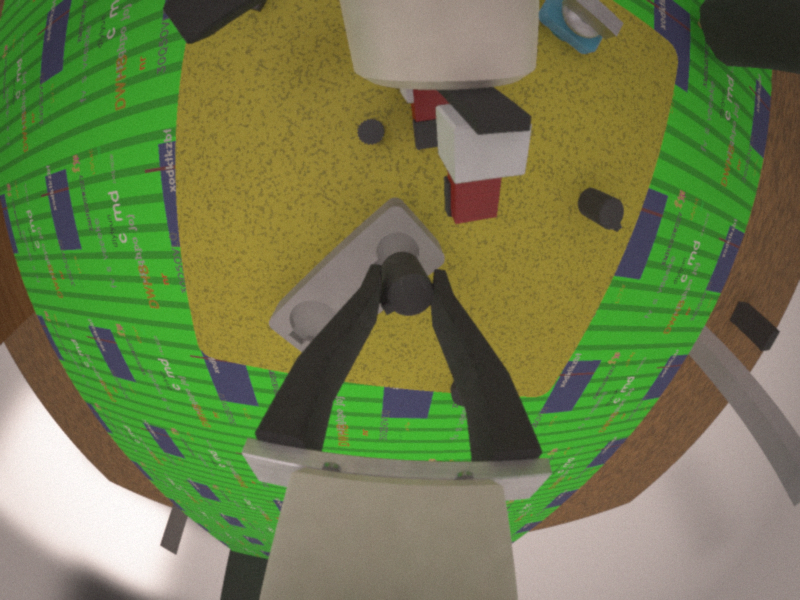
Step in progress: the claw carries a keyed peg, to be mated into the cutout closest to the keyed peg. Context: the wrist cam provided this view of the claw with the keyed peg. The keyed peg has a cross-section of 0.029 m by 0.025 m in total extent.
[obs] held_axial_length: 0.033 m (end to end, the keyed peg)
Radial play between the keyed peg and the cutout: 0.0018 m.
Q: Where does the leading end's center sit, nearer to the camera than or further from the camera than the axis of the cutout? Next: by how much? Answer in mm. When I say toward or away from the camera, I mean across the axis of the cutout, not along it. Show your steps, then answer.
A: Leading end at (400, 270), cutout at (397, 252)
Gap along the axis ≈ 21.4 mm
Pushed straight in, it lands at (399, 256)
Its miss has a component of 3.4 px further from the camera
Scale that way ≈ 1.38 px/mm
Offset = 3.4 / 1.38 = 2.5 mm
=> further, 2.5 mm

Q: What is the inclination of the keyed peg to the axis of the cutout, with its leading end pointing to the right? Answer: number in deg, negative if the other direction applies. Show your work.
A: Leading end at (400, 270)
30 mm back along its center line: (410, 294)
If it were straight, that would be at (402, 295)
The difference has a component of 8.4 px to the right
At about 1.92 px/mm, that's 8.4 / 1.92 = 4.4 mm
Its tail end leans asin(4.4 / 30) = 8° that way, so its leading end points to the left
=> -8

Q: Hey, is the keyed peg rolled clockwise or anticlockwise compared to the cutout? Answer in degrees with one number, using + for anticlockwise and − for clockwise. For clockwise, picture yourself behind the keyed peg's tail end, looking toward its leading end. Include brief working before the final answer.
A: Across its leading end, its midline runs from (381, 280) to (419, 259)
Matched to the cutout, that would run from (384, 284) to (417, 255)
So it's rolled about 13° clockwise
=> -13

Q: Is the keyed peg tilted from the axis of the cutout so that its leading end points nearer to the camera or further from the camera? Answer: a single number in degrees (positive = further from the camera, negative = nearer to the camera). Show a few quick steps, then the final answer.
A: Leading end at (400, 270)
30 mm back along its center line: (410, 294)
If it were straight, that would be at (402, 295)
The difference has a component of 0.1 px nearer to the camera
At about 1.65 px/mm, that's 0.1 / 1.65 = 0.1 mm
Its tail end leans asin(0.1 / 30) = 0° that way
=> 0
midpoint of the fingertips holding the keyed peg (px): (406, 284)
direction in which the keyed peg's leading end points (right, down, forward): [-0.18, -0.50, 0.85]
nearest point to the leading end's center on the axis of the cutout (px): (398, 266)
